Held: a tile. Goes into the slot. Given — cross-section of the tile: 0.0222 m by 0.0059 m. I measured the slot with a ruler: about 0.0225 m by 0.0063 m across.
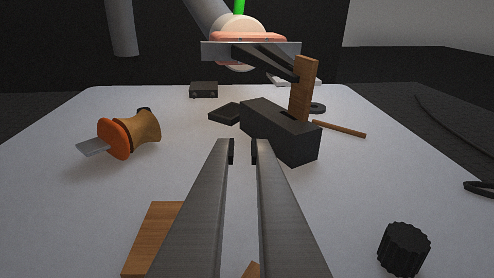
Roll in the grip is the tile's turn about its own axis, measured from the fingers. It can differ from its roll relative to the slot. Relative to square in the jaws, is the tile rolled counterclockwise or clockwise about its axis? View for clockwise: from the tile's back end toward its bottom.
Counterclockwise

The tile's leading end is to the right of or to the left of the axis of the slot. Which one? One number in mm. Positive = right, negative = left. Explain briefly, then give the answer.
Bottom at x=297, y=117, slot at x=288, y=115
Gap along the axis ≈ 0.5 mm
Pushed straight in, it lands at x=297, y=117
Its miss has a component of 8.5 px right
Scale that way ≈ 1.12 px/mm
Offset = 8.5 / 1.12 = 7.6 mm
So: 7.6

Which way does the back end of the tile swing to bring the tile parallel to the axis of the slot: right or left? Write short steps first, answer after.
Bottom at x=297, y=117
50 mm back along its center line: x=306, y=59
If it were straight, that would be at x=303, y=59
The difference has a component of 2.4 px right
At about 1.27 px/mm, that's 2.4 / 1.27 = 1.9 mm
Its back end leans asin(1.9 / 50) = 2° that way, so its bottom points left
So: Left
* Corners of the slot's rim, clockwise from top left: x=278, y=111, x=283, y=110, x=299, y=119, x=294, y=120
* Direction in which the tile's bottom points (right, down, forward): [-0.05, 0.88, 0.48]
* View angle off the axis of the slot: 67°
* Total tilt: 2°
